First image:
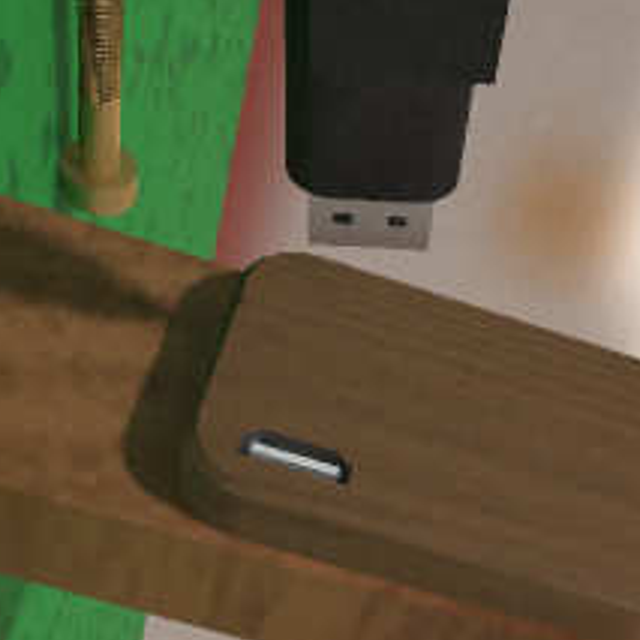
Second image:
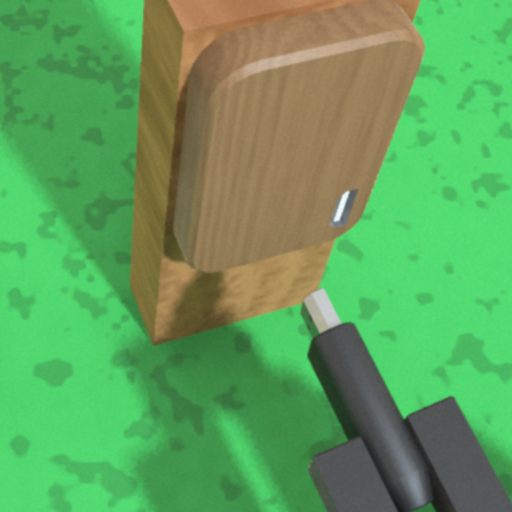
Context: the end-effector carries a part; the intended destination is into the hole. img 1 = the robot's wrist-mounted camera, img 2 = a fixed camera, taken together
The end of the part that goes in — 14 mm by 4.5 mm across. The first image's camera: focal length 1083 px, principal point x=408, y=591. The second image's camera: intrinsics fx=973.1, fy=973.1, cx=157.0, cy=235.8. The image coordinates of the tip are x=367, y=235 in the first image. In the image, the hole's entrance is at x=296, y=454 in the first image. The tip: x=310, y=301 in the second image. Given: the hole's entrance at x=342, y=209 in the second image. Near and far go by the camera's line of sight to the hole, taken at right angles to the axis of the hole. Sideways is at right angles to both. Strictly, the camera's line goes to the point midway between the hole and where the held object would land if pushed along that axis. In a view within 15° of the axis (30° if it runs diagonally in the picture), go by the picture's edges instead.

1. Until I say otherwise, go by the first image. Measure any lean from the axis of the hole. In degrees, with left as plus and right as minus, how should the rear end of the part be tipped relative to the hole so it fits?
-9.0°

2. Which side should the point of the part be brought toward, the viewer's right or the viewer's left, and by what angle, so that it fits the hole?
The viewer's left, 9.0°

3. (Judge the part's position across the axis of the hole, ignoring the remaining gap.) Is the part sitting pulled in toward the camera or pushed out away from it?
Pushed out away from the camera, 17.8 mm.

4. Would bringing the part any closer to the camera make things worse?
No

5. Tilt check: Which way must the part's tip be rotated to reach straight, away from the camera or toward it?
The tip must be rotated 3.9° toward the camera.

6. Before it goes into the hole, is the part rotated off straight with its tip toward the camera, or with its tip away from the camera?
It's rotated with its tip away from the camera.

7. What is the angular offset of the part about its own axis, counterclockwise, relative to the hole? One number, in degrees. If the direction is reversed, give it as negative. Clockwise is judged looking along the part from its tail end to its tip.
11.0
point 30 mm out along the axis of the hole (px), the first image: x=348, y=270
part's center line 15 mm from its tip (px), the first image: x=376, y=124
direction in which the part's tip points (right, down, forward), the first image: [-0.09, 0.50, 0.86]
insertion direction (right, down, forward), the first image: [-0.26, 0.52, 0.82]
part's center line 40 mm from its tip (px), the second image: x=398, y=476
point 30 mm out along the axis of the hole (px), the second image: x=402, y=317
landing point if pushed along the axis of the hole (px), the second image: x=272, y=225
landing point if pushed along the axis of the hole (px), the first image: x=332, y=357

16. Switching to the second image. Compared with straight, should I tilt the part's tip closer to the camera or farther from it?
Farther from the camera.
